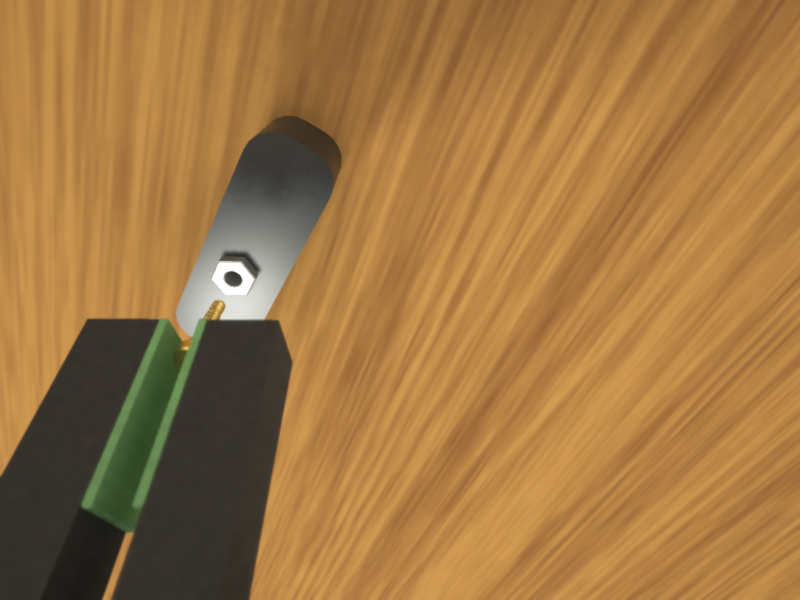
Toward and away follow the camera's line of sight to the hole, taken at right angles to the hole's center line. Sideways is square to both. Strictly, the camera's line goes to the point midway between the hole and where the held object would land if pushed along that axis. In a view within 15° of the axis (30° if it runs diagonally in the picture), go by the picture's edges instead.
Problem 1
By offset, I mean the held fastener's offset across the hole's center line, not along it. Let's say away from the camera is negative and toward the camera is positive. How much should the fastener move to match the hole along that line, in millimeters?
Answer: -6 mm

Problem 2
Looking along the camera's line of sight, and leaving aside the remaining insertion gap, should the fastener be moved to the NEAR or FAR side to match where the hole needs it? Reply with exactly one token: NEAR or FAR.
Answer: FAR
